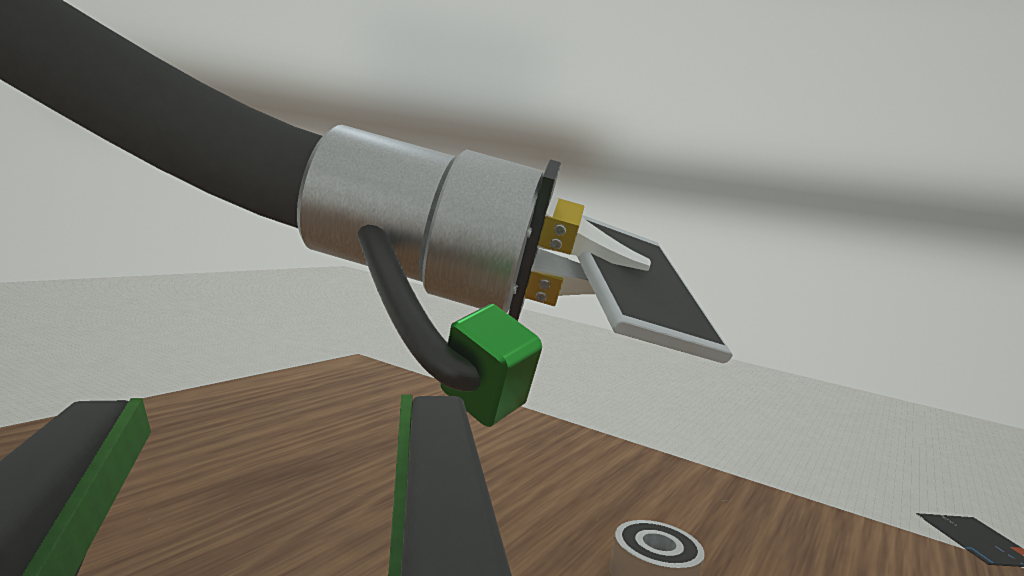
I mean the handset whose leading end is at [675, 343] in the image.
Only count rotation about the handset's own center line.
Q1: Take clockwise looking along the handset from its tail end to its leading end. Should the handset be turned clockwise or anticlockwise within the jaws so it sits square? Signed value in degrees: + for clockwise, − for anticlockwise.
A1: +16.2
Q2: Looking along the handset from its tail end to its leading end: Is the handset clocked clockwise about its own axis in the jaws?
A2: no
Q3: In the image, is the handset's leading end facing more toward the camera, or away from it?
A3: toward
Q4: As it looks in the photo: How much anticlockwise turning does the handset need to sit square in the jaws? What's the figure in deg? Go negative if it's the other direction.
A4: +16.2
